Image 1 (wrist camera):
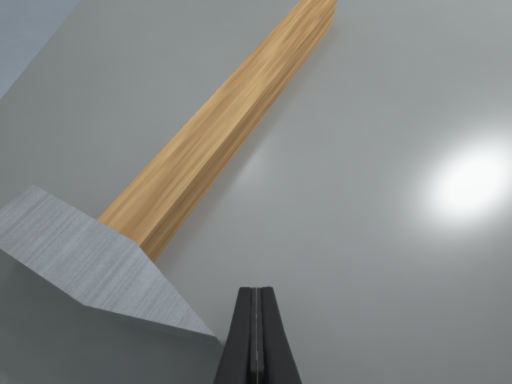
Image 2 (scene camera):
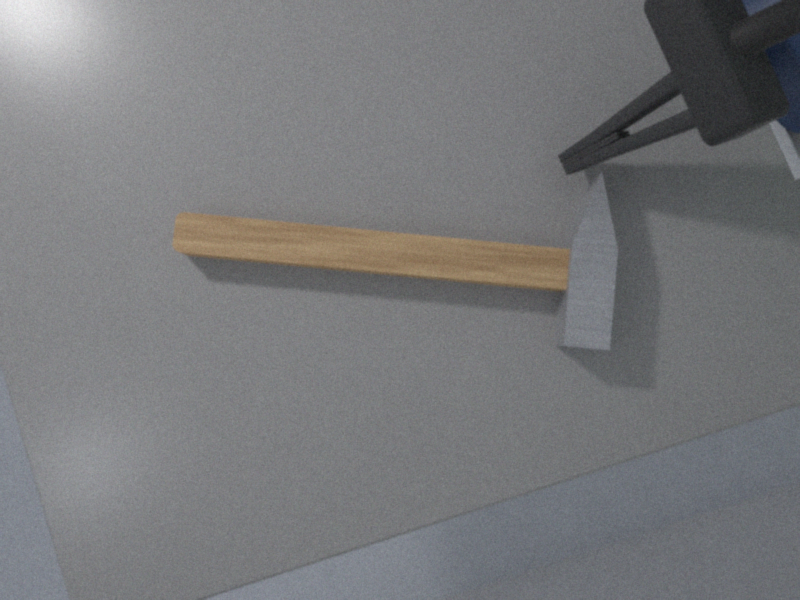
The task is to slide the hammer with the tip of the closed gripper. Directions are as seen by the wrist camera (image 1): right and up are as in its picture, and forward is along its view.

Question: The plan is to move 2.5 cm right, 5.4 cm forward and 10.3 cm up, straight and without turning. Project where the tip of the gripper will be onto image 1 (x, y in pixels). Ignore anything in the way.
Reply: (302, 76)

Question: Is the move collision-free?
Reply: Yes.
